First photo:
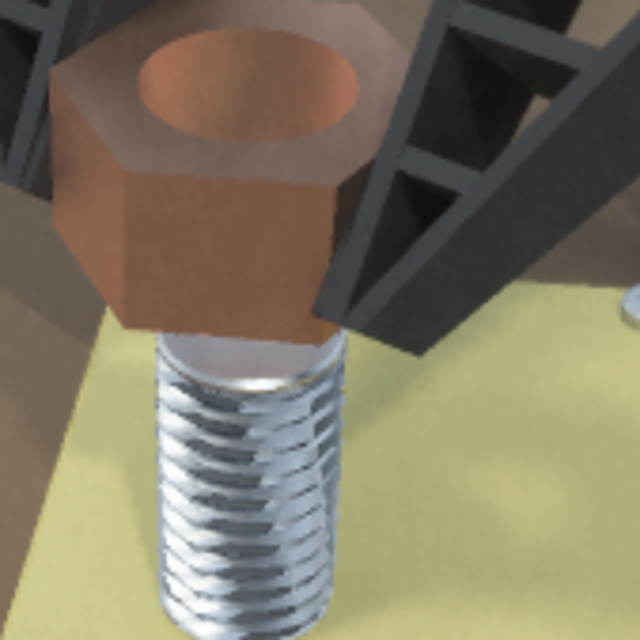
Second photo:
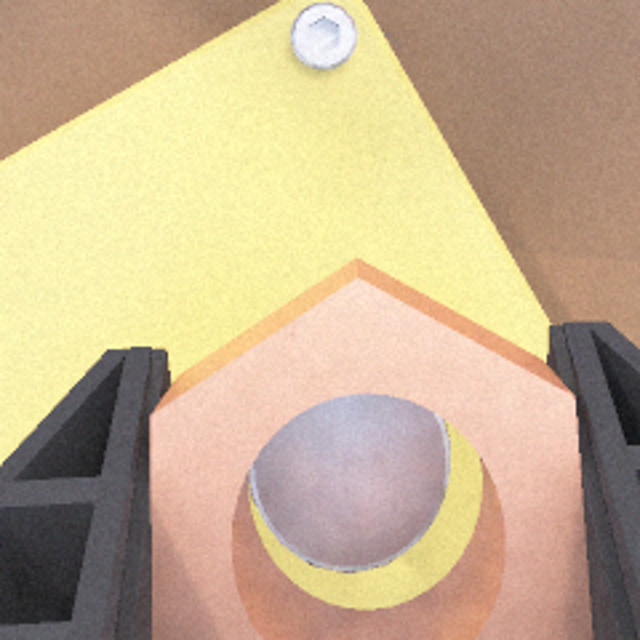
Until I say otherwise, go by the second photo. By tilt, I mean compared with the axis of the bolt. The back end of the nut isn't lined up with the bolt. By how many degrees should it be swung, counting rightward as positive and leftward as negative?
+2.2°
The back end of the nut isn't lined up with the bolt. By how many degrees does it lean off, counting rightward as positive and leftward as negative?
-2.2°
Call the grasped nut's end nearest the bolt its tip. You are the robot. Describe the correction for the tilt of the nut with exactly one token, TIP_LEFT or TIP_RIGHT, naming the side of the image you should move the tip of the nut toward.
TIP_LEFT
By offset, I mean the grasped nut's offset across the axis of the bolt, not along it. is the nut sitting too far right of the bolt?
yes
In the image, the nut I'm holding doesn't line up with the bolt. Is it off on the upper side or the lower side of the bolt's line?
upper
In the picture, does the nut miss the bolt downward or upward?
It misses upward in the picture.
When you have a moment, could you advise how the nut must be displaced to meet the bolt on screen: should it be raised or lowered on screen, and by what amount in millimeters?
Lowered, 1 mm
